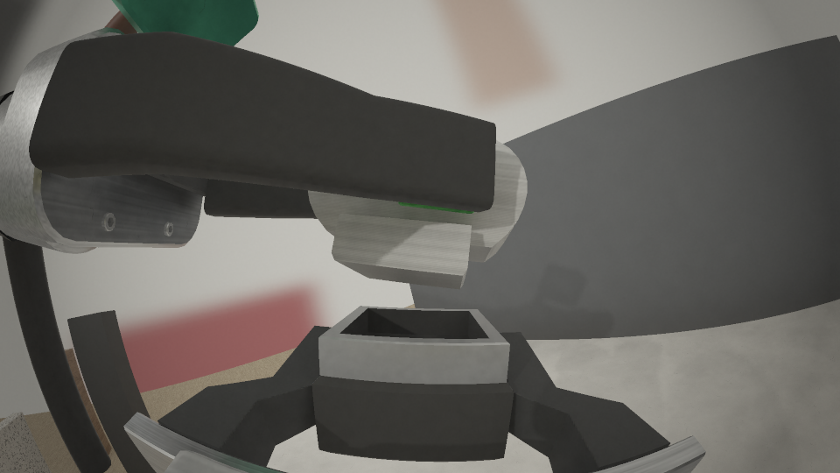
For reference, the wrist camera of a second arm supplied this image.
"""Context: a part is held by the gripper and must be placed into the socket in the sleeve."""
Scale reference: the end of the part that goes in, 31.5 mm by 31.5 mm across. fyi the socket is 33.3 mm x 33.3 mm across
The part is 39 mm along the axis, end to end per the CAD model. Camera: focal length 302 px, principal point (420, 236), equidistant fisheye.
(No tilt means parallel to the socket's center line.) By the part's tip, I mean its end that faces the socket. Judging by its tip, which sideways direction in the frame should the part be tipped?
Right
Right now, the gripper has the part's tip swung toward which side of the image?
Left
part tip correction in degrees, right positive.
6
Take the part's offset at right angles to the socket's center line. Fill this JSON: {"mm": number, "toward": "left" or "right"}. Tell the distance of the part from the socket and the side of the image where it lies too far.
{"mm": 3, "toward": "left"}
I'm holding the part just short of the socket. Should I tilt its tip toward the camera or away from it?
Away from the camera.
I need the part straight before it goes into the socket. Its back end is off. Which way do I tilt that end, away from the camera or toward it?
Toward the camera.
